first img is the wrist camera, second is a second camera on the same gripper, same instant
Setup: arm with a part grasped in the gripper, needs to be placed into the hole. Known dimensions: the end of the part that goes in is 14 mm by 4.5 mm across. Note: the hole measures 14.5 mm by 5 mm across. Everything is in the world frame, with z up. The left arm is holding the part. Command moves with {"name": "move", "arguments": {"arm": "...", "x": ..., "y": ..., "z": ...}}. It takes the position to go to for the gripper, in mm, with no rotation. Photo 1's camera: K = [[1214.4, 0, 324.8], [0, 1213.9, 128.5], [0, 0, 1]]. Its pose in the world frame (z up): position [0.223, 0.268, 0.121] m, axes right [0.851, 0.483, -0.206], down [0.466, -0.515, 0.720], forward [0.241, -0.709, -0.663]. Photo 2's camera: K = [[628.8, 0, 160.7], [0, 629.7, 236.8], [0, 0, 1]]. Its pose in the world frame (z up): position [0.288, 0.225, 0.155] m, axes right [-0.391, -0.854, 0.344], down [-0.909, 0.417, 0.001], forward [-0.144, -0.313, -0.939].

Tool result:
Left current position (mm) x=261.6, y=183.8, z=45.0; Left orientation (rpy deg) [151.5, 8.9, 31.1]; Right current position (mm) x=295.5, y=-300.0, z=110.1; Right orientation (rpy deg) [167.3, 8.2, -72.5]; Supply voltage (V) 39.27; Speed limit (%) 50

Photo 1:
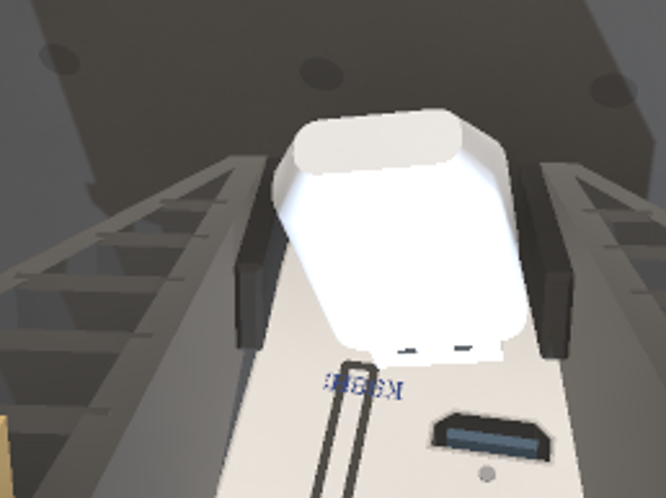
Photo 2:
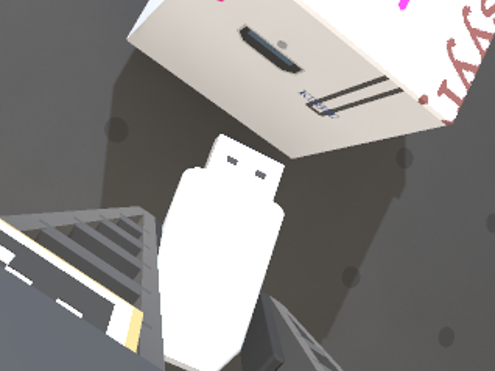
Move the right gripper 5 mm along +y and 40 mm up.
{"name": "move", "arguments": {"arm": "right", "x": 295.5, "y": -295.0, "z": 150.1}}
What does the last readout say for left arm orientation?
[151.5, 8.9, 31.1]
